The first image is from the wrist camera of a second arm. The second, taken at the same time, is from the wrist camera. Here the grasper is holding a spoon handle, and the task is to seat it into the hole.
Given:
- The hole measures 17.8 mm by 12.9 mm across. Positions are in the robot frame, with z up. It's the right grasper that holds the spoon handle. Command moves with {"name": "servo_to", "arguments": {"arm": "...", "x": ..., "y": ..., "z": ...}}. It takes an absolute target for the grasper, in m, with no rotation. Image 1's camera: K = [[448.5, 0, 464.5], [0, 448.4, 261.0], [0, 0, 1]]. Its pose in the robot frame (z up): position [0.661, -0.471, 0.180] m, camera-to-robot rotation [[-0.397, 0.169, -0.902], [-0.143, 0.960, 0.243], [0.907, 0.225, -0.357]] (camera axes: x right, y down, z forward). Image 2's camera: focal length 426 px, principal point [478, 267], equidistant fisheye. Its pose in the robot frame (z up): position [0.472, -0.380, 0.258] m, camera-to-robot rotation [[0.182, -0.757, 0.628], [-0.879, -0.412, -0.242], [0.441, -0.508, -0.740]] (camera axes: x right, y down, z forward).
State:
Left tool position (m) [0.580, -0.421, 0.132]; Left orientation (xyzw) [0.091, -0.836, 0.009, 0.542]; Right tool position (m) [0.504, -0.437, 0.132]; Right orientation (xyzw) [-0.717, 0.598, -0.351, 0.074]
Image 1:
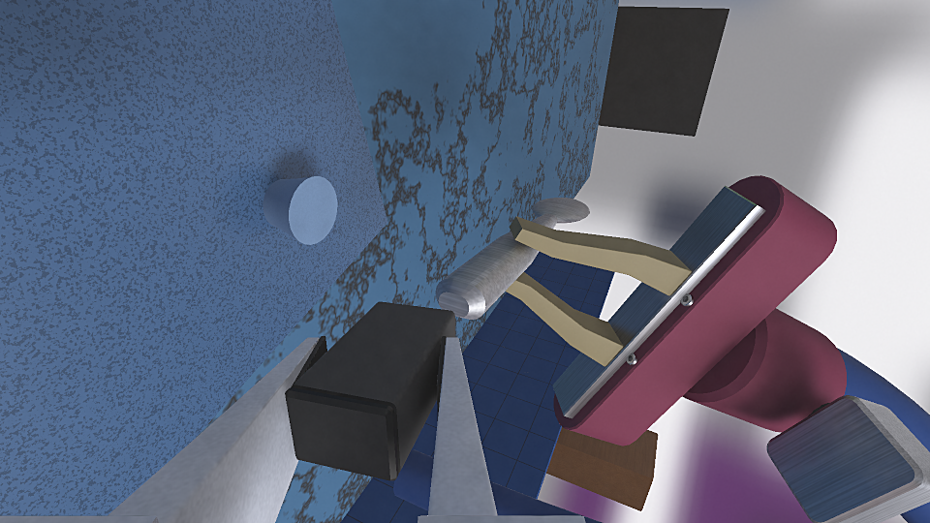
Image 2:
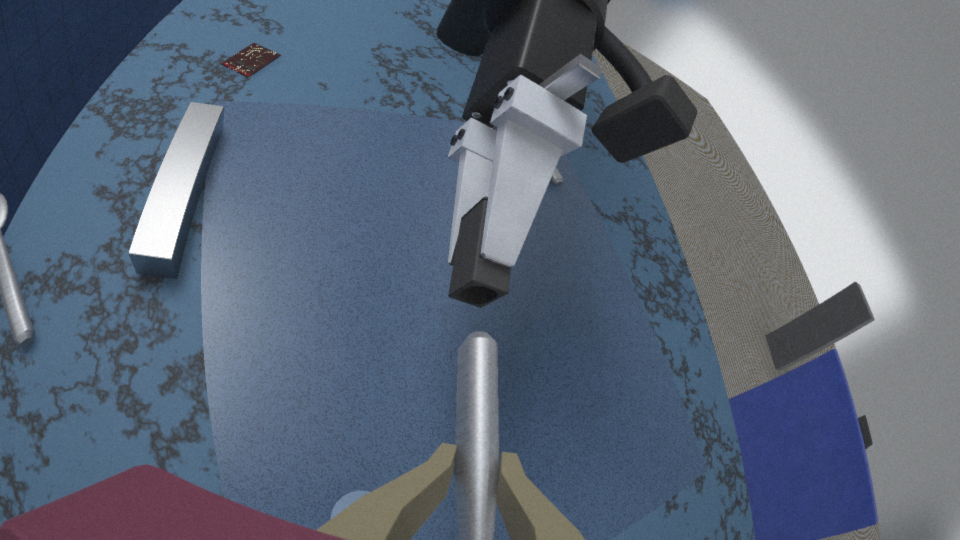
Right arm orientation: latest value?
[-0.717, 0.598, -0.351, 0.074]

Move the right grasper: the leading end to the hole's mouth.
{"name": "servo_to", "arguments": {"arm": "right", "x": 0.522, "y": -0.434, "z": 0.130}}

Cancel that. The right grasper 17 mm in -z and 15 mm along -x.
{"name": "servo_to", "arguments": {"arm": "right", "x": 0.489, "y": -0.437, "z": 0.115}}
